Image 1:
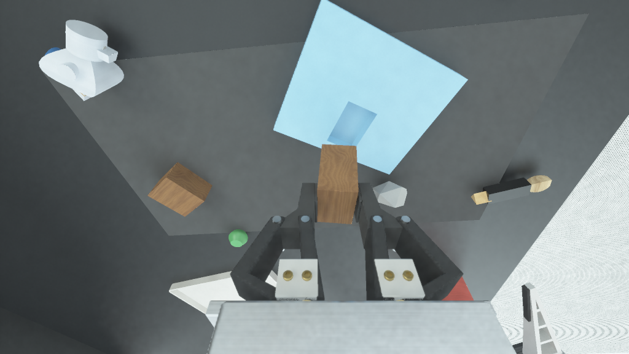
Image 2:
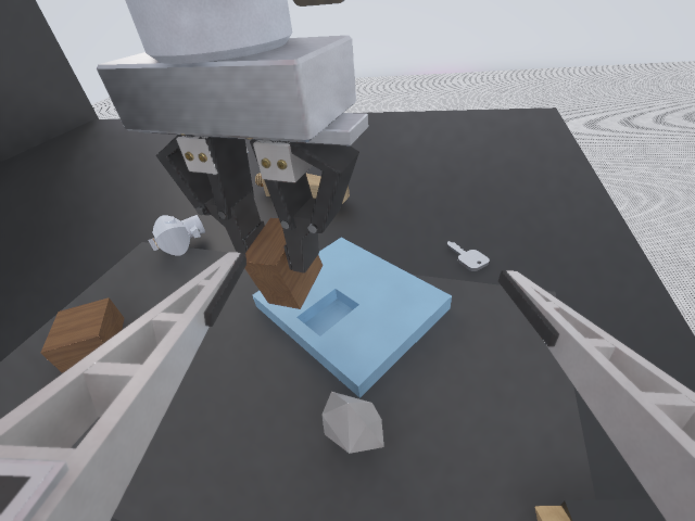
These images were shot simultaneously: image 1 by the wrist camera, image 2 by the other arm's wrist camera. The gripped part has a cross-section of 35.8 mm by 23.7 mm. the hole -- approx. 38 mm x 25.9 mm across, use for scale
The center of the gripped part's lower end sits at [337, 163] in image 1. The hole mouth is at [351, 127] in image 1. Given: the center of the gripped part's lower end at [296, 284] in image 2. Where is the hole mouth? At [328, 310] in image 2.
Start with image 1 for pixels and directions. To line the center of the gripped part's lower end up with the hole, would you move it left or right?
Right

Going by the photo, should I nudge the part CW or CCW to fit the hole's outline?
Nudge it 24° CW.

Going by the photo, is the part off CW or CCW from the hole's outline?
It's off 24° CCW.

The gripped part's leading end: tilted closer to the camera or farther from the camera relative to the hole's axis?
Closer

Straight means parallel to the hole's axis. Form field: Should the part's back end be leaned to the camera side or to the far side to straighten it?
The back end should be leaned 8° to the camera side.

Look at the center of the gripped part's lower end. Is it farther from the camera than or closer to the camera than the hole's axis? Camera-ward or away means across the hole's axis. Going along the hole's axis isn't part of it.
Farther

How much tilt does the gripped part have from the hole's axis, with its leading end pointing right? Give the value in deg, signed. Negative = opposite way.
7

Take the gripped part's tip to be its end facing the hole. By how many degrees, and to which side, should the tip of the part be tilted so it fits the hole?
7° to the left
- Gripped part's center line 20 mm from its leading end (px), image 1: [336, 183]
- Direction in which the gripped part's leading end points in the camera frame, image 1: [0.09, -0.75, 0.66]
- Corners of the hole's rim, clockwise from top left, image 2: [296, 317], [335, 288], [359, 304], [320, 336]
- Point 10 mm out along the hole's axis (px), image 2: [326, 301]
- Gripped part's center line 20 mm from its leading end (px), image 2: [285, 263]
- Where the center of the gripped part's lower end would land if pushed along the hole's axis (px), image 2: [305, 318]
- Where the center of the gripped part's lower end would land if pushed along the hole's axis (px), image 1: [334, 139]

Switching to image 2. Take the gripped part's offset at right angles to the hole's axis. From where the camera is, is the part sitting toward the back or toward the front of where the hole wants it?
front
